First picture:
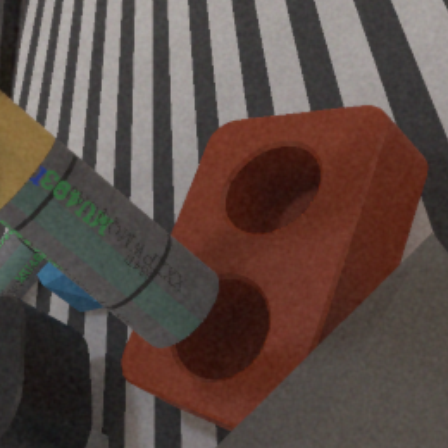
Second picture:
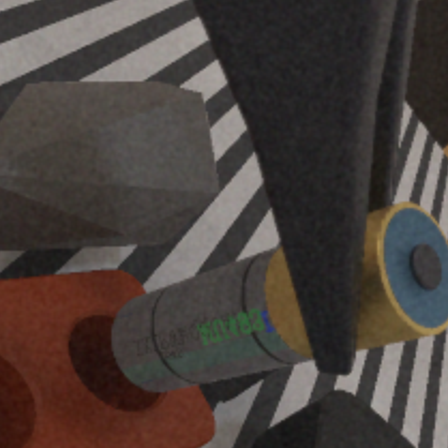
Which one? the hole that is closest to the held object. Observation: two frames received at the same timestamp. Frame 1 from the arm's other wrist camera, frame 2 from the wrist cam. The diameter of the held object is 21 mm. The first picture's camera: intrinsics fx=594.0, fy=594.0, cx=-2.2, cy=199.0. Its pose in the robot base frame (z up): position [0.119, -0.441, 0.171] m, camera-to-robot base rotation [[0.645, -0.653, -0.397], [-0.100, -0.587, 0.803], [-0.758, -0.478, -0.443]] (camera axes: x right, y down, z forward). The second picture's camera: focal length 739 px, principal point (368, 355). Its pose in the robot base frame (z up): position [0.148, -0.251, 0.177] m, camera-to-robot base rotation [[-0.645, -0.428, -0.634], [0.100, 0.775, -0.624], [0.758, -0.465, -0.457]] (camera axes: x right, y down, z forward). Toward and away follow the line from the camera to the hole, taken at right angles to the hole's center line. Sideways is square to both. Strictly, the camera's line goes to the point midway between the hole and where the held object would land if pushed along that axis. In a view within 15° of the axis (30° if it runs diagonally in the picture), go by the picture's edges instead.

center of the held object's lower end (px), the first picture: (182, 308)
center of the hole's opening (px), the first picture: (216, 325)
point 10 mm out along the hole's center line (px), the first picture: (189, 308)
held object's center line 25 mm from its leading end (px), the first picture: (96, 237)
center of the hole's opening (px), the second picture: (121, 360)
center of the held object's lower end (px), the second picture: (154, 343)
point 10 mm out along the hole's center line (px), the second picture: (149, 338)
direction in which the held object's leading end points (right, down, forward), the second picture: [-0.77, 0.16, 0.62]
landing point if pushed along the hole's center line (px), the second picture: (125, 365)
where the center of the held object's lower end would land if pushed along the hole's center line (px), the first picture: (210, 326)
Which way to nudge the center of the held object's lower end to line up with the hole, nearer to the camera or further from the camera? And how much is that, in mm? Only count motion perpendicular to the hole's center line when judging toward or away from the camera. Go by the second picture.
0.1 mm nearer
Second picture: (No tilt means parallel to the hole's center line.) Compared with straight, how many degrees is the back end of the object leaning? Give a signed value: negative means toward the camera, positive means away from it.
-16°
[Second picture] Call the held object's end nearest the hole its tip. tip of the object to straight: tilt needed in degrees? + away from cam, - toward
-16°
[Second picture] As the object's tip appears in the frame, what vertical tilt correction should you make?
Tip tilted down
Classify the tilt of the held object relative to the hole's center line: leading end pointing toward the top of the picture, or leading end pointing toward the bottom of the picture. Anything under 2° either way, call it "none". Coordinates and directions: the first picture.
down
